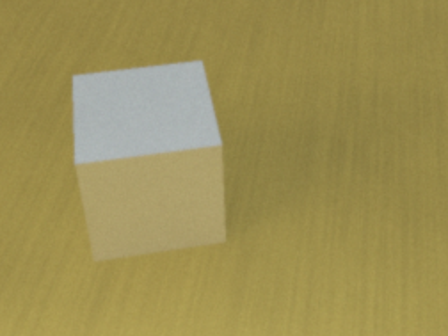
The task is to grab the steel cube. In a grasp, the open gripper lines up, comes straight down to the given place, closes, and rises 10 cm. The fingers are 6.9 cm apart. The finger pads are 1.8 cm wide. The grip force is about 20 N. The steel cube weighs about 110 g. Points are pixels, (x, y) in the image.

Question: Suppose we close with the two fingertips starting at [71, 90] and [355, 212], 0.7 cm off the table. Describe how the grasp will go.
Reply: A finger catches its edge, and pushes it aside.
